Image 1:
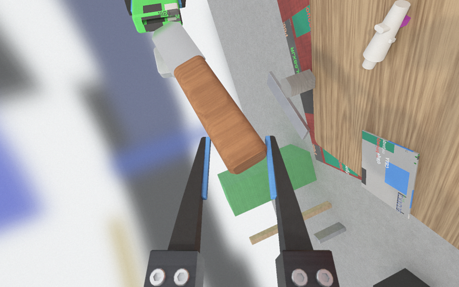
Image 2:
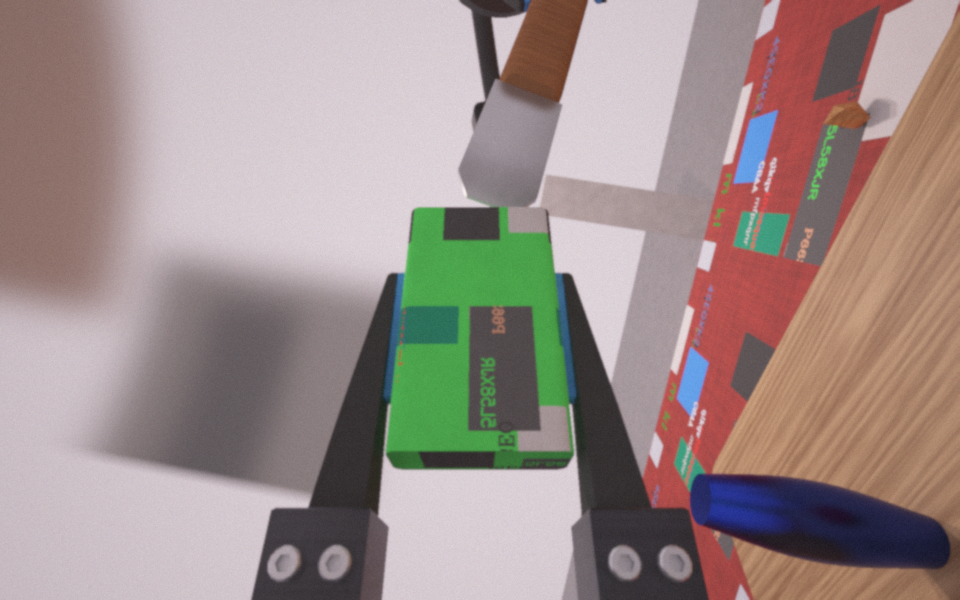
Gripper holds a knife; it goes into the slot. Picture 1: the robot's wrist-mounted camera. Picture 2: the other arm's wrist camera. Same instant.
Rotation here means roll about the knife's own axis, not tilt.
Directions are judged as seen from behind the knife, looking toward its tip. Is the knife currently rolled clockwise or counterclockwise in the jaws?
counterclockwise
